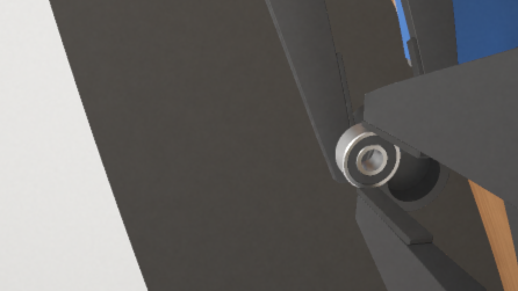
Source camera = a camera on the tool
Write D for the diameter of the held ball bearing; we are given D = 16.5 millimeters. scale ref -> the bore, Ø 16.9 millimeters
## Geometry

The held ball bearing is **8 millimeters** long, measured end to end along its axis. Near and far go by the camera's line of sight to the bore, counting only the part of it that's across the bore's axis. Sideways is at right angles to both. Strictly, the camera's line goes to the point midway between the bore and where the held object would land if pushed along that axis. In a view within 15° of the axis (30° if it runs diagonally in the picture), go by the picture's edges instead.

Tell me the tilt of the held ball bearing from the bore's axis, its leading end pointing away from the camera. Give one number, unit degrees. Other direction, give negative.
2.5
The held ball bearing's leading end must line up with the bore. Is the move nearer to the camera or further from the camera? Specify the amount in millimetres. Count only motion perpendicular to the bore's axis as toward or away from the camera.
Further, 18 mm
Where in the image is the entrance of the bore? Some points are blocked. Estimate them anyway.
[414, 175]
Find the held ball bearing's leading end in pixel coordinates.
[363, 150]
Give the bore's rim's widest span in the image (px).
59 px
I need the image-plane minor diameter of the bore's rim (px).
46 px
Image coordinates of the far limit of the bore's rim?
[428, 193]
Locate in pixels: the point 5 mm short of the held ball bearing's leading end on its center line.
[369, 156]
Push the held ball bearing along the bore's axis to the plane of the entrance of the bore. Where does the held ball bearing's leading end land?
[362, 149]
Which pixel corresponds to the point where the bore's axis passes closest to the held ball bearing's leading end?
[415, 177]
